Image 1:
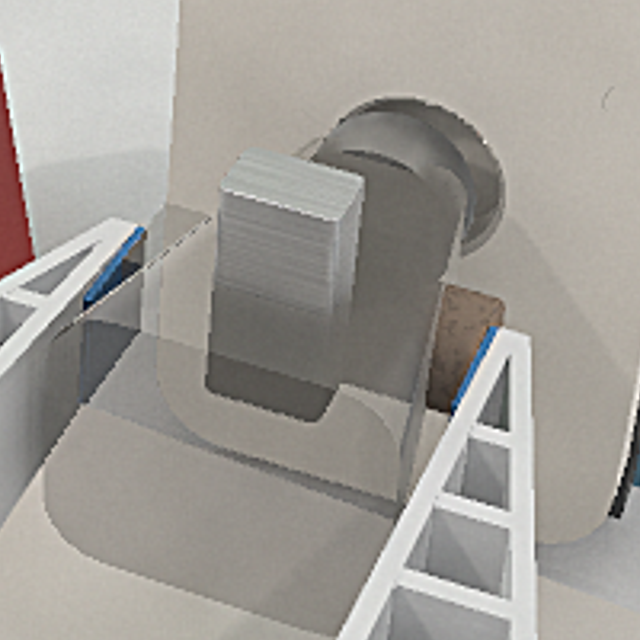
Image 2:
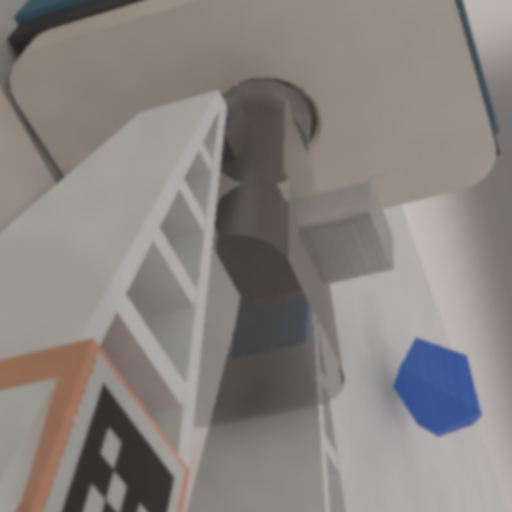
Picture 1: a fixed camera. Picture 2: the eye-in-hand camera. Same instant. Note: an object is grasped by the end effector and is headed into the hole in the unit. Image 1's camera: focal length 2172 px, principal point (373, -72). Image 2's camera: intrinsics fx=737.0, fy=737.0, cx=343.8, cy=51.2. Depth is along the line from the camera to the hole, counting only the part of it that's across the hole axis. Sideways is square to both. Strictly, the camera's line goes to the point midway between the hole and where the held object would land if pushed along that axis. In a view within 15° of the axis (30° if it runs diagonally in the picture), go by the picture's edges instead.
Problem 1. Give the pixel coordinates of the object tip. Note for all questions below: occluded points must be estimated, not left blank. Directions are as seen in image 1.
(397, 182)

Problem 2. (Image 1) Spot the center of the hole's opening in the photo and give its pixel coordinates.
(413, 181)

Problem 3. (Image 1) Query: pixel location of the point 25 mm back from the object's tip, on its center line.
(325, 300)

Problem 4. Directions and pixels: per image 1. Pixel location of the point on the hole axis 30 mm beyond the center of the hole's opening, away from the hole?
(330, 324)

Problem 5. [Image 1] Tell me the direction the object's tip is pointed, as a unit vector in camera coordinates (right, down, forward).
[0.32, -0.41, 0.85]

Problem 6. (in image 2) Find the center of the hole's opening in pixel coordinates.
(268, 122)

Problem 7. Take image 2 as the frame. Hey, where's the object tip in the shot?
(263, 118)

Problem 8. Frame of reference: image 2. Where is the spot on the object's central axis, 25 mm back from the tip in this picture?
(247, 196)

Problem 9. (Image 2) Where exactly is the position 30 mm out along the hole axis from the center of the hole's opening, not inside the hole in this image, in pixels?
(250, 220)

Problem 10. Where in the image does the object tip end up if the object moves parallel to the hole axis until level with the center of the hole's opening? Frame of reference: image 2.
(263, 116)

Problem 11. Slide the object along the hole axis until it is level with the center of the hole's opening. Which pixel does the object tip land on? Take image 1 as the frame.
(399, 179)

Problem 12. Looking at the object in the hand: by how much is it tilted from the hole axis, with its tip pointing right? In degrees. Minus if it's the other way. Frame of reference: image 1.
0

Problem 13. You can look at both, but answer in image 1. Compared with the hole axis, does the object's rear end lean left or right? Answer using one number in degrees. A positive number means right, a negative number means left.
0

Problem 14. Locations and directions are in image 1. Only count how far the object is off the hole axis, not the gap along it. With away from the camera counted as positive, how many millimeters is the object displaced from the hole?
0.9 mm

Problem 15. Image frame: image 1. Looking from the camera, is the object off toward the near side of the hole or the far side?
Far side

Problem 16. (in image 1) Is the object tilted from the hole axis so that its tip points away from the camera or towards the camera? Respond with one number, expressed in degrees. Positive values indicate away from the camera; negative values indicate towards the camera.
0

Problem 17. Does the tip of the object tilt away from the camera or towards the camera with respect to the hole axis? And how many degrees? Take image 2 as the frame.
0°
